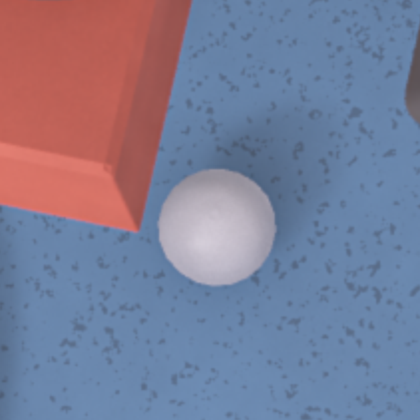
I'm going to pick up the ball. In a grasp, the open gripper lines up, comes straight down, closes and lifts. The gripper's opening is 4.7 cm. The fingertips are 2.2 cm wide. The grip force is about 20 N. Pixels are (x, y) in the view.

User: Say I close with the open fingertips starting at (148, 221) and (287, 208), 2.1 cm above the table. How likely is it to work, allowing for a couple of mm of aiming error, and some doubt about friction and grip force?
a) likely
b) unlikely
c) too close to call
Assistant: a
